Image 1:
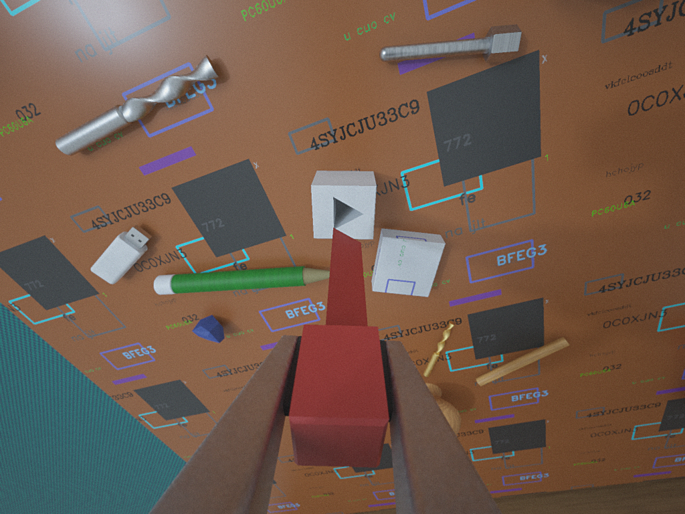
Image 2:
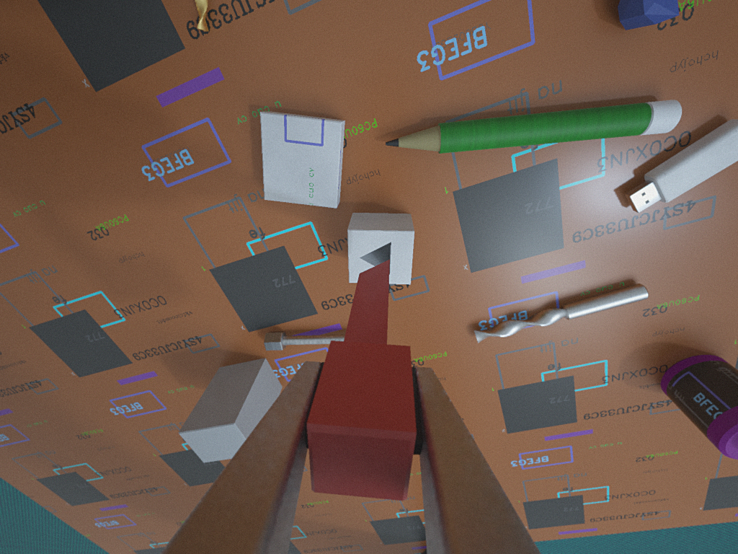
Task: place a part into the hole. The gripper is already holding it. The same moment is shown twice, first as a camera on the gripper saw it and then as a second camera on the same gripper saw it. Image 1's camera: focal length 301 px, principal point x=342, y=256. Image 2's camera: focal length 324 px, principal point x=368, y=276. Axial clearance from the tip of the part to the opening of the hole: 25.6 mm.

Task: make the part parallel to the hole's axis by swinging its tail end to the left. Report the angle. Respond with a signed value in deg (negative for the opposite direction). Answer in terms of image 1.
+1.3

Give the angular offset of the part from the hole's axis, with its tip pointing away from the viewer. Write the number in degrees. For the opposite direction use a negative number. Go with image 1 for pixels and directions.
-2.4

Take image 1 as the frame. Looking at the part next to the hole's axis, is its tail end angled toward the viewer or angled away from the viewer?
Away

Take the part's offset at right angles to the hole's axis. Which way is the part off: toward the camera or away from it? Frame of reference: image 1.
Away from the camera, 3.8 mm.

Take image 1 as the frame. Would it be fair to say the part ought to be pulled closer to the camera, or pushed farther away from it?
pulled

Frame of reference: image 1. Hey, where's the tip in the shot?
x=342, y=242

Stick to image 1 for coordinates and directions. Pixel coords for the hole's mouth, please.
x=343, y=213

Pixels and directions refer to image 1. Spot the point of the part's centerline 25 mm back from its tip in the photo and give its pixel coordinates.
x=341, y=273

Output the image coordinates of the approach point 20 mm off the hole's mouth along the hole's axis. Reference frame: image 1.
x=342, y=229

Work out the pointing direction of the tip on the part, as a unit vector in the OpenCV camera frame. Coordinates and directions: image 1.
[0.01, -0.55, 0.84]

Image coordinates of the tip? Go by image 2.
x=378, y=274

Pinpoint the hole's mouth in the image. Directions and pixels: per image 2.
x=380, y=258

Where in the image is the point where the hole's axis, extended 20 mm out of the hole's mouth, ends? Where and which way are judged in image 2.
x=379, y=276

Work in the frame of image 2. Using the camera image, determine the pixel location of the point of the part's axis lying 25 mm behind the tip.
x=376, y=302

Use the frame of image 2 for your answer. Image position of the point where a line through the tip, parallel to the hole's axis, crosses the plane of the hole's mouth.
x=380, y=251

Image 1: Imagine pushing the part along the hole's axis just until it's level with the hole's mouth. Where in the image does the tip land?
x=343, y=220

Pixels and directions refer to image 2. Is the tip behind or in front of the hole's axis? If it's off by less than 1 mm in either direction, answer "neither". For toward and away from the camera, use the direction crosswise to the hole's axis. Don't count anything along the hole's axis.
In front

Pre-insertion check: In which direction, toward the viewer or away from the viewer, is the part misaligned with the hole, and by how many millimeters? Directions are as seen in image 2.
Toward the viewer, 3.8 mm
